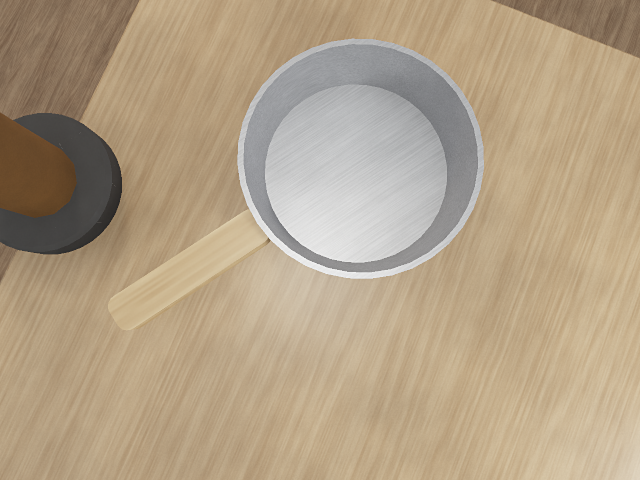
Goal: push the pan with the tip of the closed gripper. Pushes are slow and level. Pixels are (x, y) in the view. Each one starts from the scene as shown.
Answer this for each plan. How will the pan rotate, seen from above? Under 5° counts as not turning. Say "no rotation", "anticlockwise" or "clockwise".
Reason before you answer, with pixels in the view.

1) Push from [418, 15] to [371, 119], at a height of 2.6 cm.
Center of mass: [348, 173]
Looking along the push, its line passes 0.1 cm left of the center of mass.
That leaves almost no lever to turn it.
Answer: no rotation

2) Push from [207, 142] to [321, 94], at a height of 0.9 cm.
Center of mass: [348, 173]
Looking along the push, its line passes 5.7 cm left of the center of mass.
Pushing on the left turns it clockwise.
Answer: clockwise

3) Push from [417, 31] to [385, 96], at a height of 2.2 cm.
Center of mass: [348, 173]
The line of the push goes through the center of mass.
That leaves almost no lever to turn it.
Answer: no rotation
